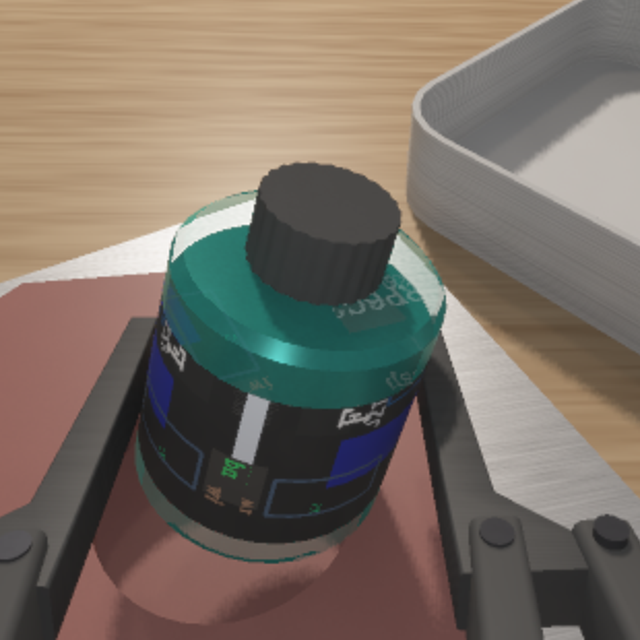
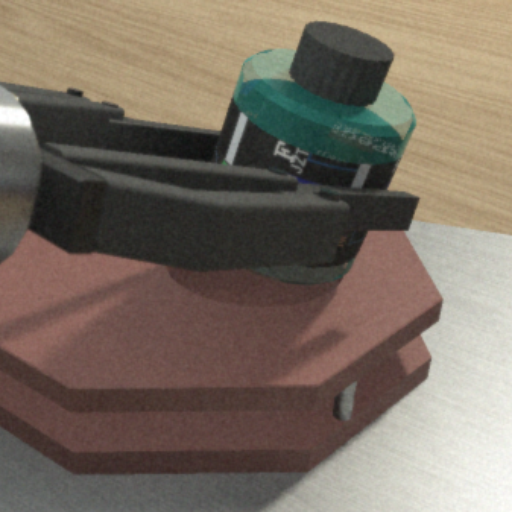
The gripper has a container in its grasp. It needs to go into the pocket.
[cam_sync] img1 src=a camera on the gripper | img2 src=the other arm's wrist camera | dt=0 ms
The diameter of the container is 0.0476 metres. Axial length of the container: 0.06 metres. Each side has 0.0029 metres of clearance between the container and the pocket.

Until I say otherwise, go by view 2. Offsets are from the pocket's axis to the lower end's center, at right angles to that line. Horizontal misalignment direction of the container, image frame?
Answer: right

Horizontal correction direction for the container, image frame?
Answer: left

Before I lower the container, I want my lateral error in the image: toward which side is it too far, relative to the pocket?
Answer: The right.

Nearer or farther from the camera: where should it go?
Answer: farther

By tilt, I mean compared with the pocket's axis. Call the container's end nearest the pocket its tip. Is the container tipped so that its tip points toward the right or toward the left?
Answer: Its tip points toward the left.

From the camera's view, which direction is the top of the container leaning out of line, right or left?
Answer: Right

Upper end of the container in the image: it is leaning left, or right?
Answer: right

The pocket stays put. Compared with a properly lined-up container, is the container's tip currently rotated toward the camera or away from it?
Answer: The tip is rotated 2.9° away from the camera.
